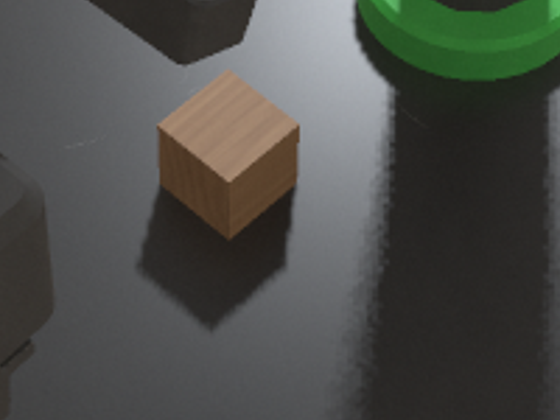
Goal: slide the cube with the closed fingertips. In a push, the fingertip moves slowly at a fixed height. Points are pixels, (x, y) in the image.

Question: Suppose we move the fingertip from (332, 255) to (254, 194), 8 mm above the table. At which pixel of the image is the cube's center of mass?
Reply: (228, 154)

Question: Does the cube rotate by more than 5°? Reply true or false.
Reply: false
